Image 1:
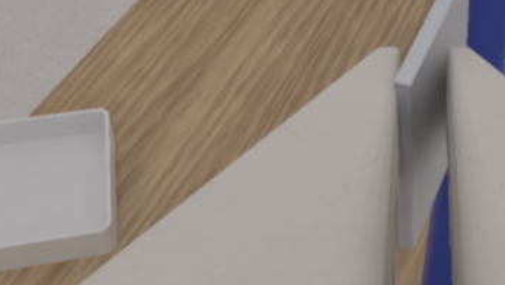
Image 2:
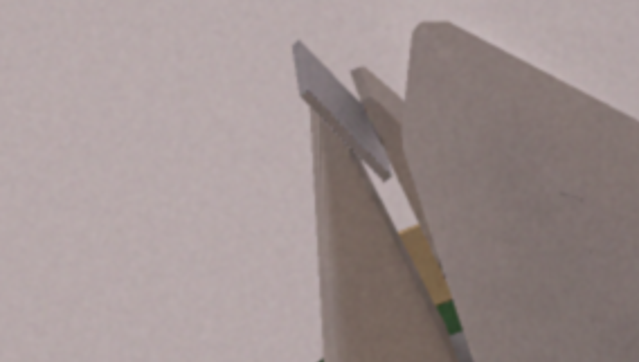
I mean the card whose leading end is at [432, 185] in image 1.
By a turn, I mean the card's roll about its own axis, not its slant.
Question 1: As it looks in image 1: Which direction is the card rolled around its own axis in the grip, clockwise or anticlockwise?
Clockwise

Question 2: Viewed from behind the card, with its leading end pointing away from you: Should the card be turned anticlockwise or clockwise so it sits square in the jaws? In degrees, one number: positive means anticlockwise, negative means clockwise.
18

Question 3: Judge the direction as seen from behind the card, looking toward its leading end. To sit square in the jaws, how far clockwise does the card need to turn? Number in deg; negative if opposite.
-18
